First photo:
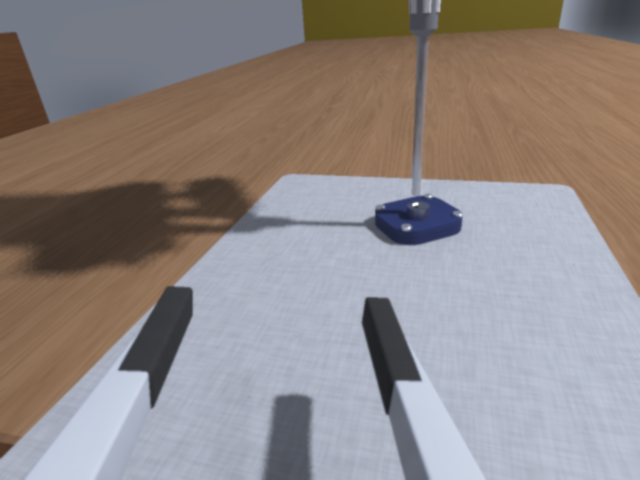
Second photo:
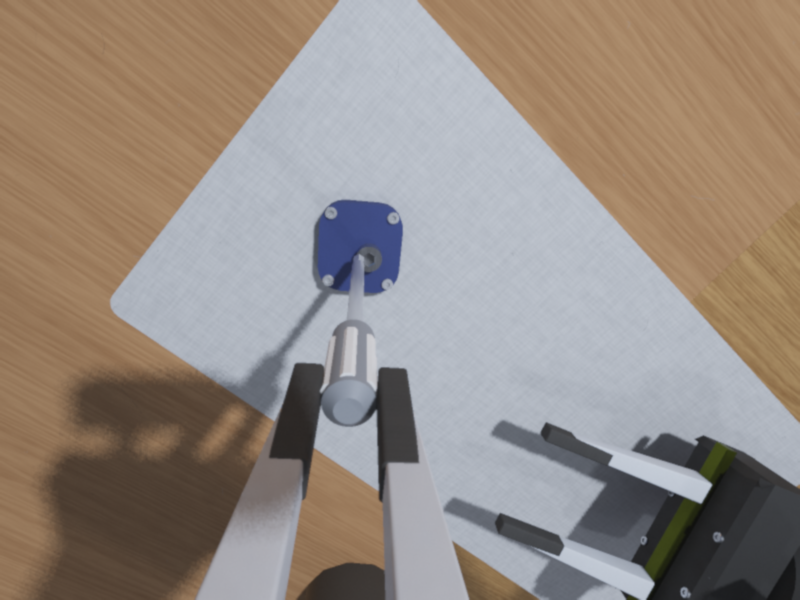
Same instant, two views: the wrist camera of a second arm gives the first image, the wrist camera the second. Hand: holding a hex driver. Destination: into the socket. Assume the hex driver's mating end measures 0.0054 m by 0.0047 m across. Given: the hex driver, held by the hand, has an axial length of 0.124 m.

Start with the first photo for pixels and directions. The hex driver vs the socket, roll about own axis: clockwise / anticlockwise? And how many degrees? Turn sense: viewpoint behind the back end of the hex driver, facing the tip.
0°

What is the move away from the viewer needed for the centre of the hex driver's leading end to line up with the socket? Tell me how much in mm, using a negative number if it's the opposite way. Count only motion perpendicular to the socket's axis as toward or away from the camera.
-4.7

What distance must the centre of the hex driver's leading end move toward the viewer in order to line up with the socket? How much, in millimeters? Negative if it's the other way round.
4.7

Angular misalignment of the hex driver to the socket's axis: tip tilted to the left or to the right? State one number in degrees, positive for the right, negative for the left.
0
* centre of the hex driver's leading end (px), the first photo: (415, 194)
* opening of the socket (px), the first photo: (418, 205)
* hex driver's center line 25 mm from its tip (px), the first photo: (417, 152)
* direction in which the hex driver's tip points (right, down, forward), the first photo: [0.06, 0.88, 0.47]
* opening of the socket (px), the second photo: (368, 259)
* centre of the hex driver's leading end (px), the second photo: (358, 259)
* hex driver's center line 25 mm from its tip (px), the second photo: (357, 276)
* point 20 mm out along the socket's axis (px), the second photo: (368, 272)
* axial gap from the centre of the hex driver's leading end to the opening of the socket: 5.1 mm
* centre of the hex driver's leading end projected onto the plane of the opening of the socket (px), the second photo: (358, 256)
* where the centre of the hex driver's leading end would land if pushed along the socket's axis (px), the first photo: (415, 202)
